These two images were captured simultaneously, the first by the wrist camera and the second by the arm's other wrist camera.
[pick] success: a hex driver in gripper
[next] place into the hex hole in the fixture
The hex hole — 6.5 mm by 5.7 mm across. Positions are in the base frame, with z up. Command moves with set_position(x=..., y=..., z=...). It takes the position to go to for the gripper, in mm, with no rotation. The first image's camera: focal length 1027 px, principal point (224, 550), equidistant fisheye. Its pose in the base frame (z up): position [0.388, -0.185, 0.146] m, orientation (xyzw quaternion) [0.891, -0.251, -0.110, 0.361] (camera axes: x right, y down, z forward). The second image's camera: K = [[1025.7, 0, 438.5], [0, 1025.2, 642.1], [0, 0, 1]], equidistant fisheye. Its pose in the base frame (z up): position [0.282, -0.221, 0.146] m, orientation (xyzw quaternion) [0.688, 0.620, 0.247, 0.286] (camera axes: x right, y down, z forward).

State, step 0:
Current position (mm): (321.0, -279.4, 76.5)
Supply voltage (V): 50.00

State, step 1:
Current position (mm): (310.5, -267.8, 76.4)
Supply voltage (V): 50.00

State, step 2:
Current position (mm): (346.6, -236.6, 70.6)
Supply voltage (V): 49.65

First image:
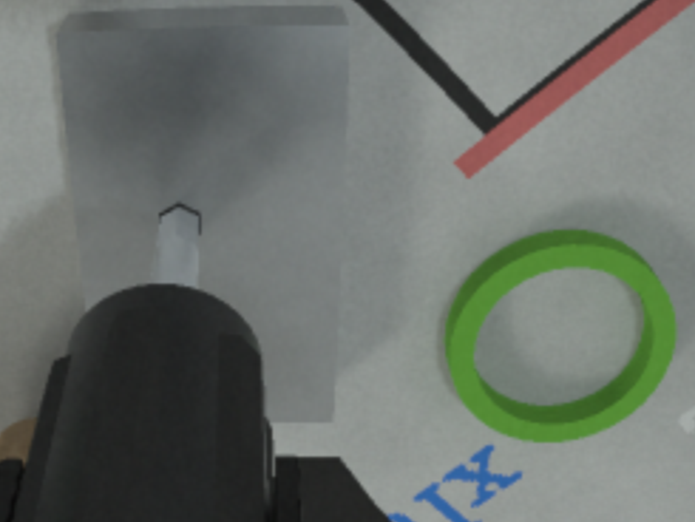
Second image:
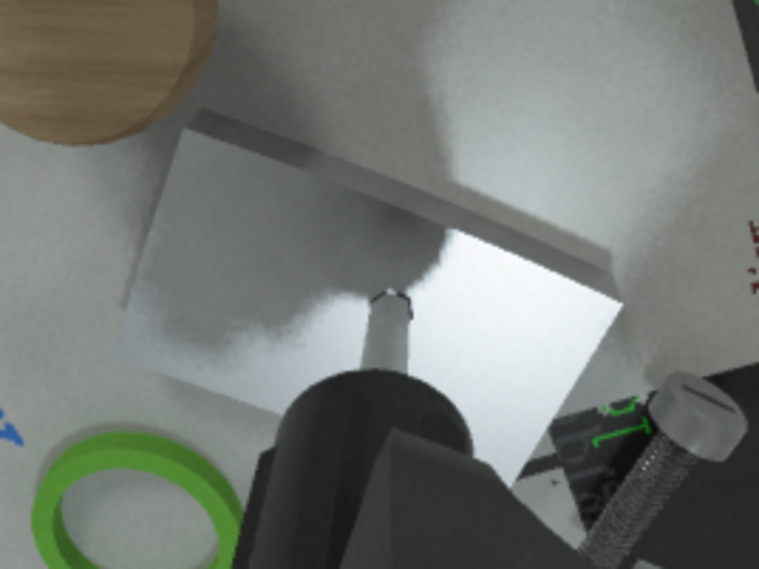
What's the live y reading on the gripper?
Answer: -236.6

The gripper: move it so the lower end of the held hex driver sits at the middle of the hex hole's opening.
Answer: set_position(x=346.7, y=-236.5, z=70.4)

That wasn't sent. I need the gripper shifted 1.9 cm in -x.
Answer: set_position(x=327.6, y=-236.6, z=70.6)

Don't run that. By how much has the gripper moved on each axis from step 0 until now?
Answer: (25.6, 42.8, -5.9)
